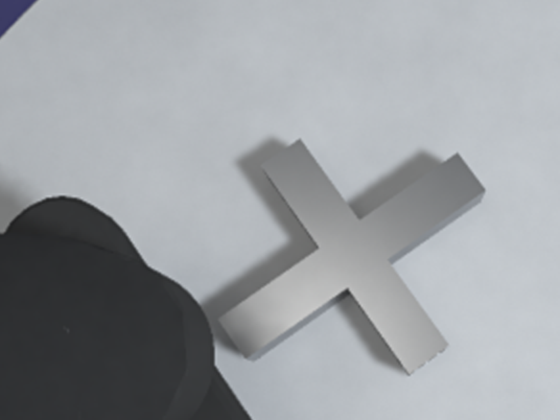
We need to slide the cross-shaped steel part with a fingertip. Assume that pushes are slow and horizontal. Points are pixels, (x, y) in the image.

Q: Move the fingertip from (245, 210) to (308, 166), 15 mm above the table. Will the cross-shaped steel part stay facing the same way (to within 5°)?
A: No
